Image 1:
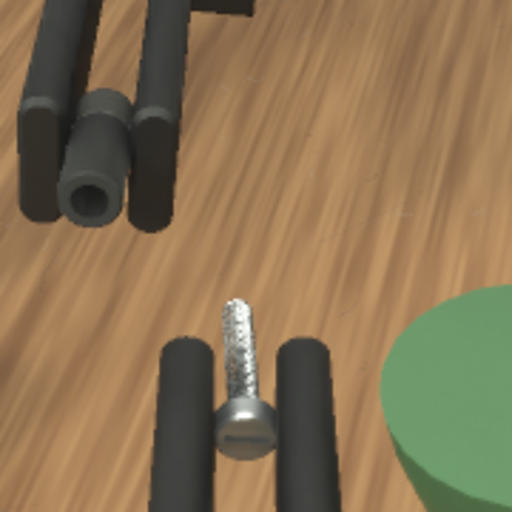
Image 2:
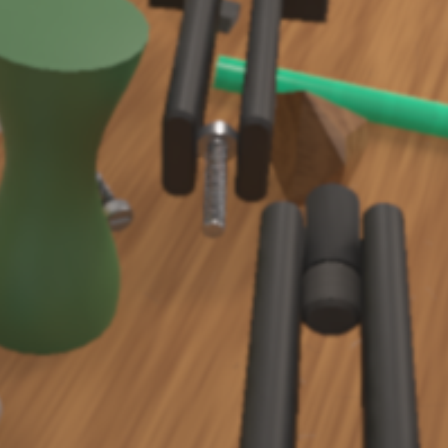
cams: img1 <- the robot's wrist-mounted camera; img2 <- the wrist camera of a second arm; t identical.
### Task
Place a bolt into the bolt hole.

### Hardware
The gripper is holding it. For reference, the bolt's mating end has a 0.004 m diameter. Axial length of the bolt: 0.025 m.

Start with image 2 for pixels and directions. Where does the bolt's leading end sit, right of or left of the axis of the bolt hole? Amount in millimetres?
19.0 mm left
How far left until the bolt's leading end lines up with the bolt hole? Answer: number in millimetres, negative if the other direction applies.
-19.0
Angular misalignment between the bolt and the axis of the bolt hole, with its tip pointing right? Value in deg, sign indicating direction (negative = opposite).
3
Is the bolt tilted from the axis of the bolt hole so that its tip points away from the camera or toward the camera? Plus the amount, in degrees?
1° toward
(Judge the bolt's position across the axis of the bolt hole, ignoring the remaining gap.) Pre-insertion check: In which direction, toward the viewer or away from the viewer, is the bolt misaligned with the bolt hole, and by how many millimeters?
Away from the viewer, 13.4 mm
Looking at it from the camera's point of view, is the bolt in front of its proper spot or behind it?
behind
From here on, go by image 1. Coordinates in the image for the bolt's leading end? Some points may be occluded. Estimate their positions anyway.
(237, 310)
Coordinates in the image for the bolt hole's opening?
(89, 201)
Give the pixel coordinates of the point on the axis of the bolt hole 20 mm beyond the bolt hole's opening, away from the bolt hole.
(72, 292)
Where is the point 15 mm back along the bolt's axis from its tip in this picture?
(242, 386)
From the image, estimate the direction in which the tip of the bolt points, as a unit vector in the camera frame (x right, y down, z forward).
[-0.04, -0.61, 0.79]
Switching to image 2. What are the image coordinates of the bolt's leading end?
(213, 230)
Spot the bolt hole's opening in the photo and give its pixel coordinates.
(332, 201)
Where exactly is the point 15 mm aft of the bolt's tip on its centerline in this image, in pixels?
(216, 171)
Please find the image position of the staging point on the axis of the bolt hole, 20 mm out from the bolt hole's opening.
(333, 118)
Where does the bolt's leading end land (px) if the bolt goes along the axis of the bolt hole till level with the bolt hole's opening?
(210, 250)
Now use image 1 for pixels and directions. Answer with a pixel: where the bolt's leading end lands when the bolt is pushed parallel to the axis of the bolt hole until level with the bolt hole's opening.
(237, 290)
